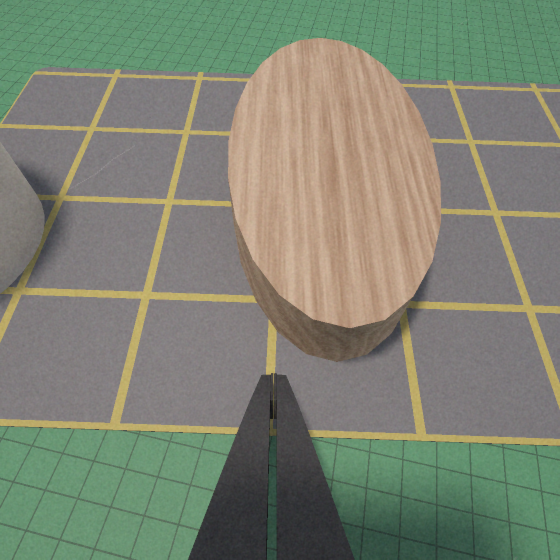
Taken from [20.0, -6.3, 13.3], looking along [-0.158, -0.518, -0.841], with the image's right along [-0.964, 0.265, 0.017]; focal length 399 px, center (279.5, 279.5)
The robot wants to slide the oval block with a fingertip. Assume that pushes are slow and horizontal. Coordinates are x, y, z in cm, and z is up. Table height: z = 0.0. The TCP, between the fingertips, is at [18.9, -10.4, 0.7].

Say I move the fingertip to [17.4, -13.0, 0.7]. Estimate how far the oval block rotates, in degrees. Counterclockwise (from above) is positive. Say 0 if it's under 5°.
0

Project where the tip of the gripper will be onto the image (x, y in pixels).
[294, 302]

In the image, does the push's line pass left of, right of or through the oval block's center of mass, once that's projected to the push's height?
Through it
